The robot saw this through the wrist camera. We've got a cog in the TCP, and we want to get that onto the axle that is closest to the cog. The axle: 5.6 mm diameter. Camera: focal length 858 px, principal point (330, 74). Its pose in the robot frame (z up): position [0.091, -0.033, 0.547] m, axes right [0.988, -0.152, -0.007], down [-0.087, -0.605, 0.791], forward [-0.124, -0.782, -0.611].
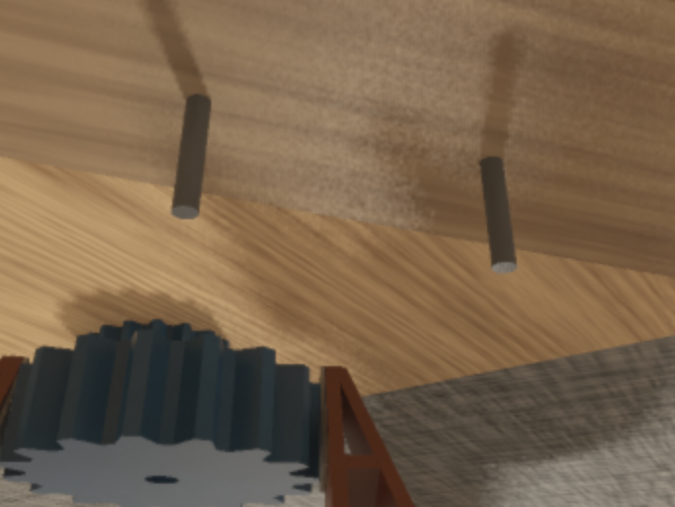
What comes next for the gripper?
Shift the cog 1.6 mm left and 5.2 mm toward the camera. Then push it straight on.

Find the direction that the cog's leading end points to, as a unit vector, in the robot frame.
[0.00, 0.00, -1.00]

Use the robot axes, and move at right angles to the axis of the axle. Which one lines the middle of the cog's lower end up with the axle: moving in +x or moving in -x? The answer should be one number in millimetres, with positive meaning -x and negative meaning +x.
-0.2

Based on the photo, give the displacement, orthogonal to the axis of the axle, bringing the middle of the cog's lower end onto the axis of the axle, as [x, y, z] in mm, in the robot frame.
[0.2, 5.4, 0.0]
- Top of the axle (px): (185, 212)
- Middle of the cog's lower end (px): (172, 385)
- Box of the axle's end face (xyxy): [170, 205, 199, 219]
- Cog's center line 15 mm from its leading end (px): (162, 475)
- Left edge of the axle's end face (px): (170, 211)
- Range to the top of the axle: 17.4 cm
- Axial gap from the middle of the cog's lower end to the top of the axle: 31.9 mm
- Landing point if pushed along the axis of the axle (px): (191, 225)
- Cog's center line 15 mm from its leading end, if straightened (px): (162, 475)
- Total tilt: 0 degrees
